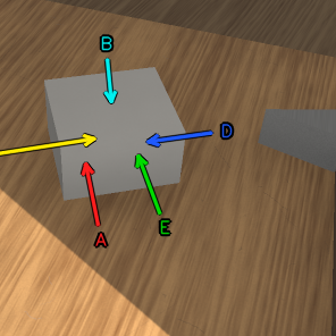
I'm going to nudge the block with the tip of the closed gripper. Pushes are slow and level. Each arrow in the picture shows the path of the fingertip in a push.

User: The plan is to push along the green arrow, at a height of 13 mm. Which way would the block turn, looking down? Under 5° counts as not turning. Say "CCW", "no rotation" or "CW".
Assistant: CCW
